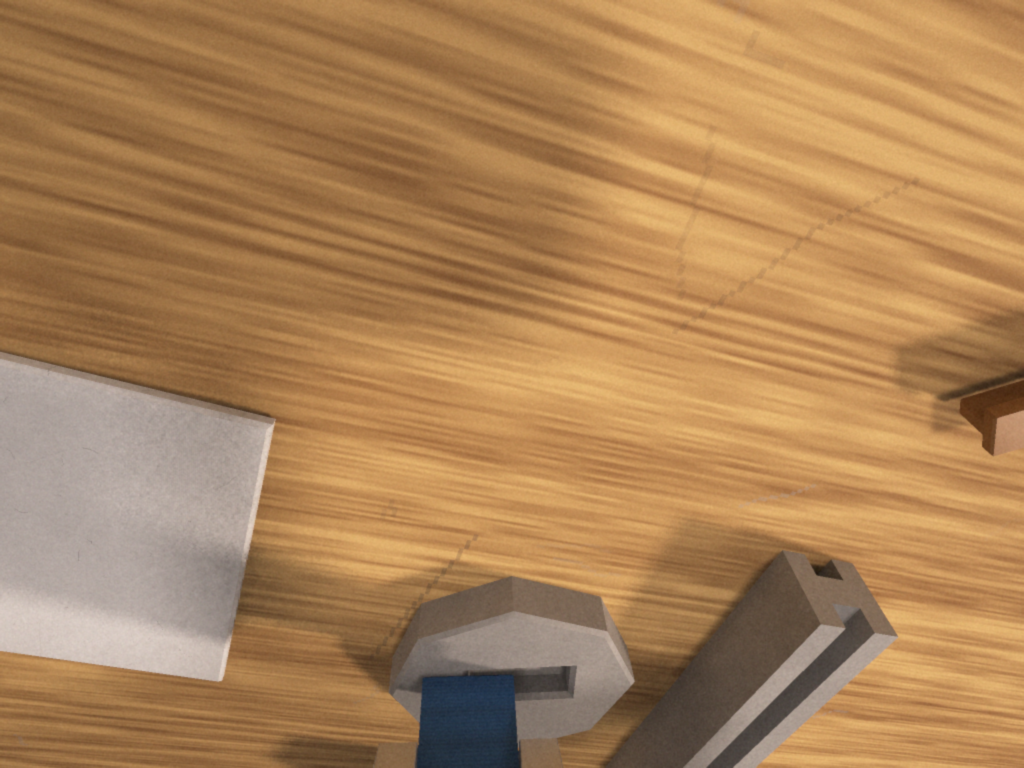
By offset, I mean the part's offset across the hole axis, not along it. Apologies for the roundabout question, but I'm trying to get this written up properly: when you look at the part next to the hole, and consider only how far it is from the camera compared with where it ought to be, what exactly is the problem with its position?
It's too close to the camera
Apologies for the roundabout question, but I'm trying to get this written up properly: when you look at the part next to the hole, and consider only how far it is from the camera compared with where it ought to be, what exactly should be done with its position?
Move it farther from the camera
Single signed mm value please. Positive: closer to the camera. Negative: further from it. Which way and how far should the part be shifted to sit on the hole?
-1
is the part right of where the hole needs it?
no
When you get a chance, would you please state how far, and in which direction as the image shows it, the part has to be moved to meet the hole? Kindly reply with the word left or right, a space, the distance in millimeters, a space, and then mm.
right 9 mm
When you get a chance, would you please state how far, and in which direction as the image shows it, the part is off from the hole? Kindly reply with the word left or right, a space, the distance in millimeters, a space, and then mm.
left 9 mm
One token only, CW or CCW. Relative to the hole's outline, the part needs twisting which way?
CCW
